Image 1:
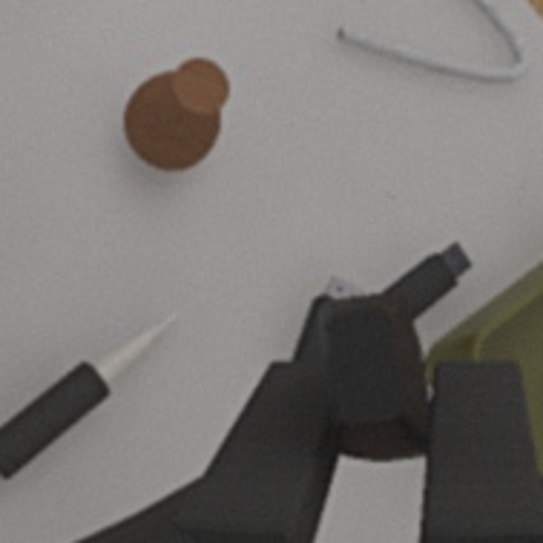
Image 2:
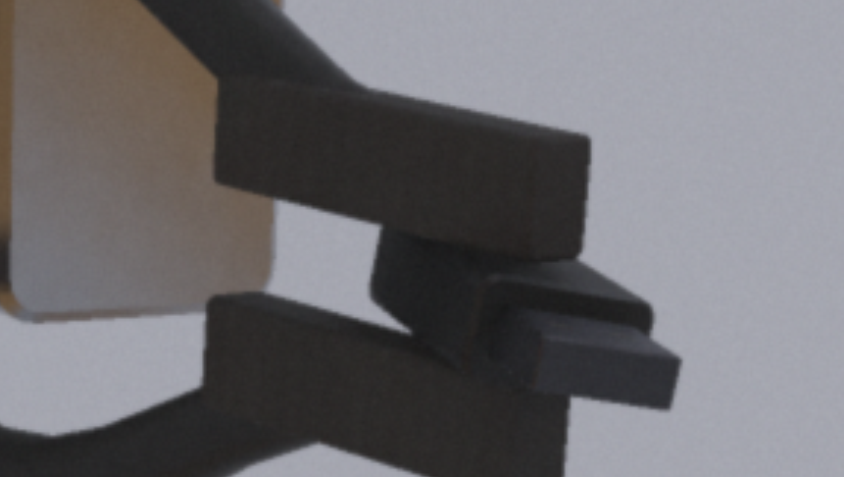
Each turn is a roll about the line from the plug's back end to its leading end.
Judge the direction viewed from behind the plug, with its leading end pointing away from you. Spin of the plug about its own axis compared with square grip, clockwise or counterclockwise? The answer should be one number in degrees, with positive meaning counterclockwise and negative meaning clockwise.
8
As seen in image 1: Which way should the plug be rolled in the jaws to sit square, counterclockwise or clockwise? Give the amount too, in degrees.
8° clockwise
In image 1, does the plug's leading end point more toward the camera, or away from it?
Away
